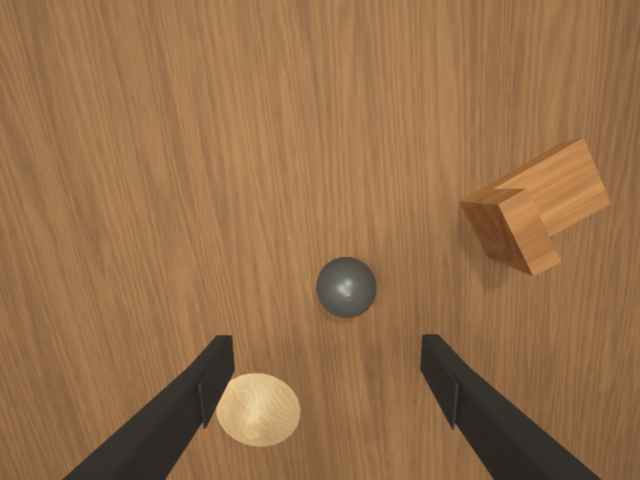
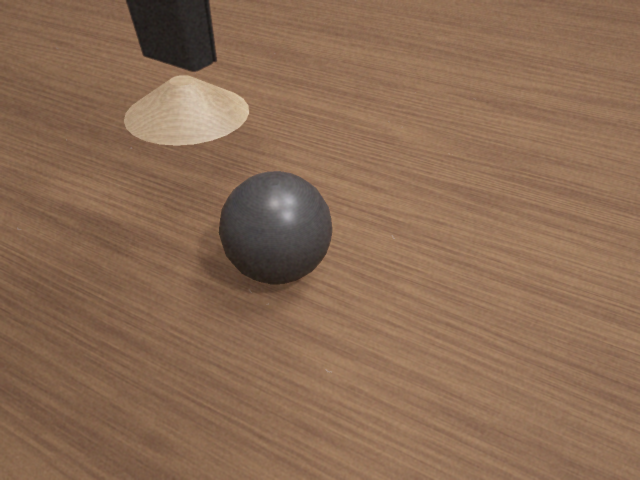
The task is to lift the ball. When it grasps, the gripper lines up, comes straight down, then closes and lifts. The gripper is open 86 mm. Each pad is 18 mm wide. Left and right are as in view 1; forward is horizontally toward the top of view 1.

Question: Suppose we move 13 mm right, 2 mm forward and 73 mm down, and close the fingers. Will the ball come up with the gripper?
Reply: Yes.
